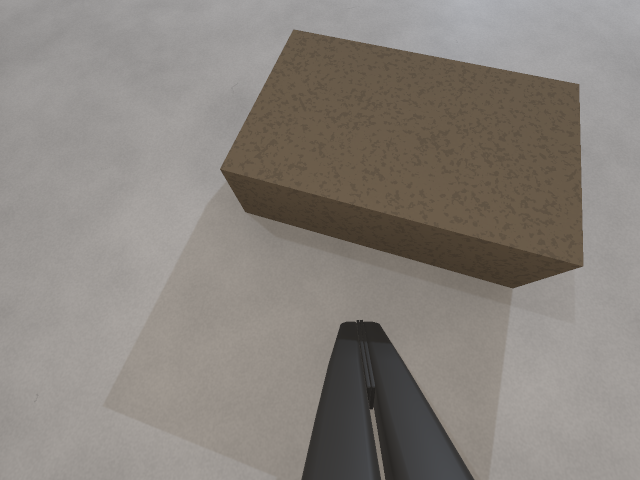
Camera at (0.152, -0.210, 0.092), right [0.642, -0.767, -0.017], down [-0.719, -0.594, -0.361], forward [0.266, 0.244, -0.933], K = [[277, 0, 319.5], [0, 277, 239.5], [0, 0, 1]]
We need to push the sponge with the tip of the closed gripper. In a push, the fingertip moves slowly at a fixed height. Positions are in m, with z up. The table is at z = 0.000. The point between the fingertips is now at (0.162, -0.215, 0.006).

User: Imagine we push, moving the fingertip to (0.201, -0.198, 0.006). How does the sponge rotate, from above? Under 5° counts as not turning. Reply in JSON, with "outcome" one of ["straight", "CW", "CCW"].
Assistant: {"outcome": "straight"}
